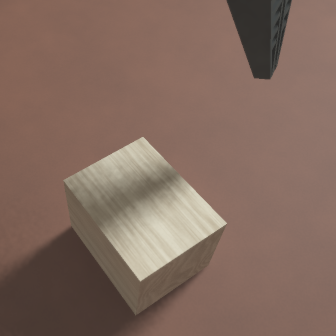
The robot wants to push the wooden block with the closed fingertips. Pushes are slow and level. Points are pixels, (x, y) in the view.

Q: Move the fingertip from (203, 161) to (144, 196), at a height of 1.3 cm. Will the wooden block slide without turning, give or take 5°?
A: No.
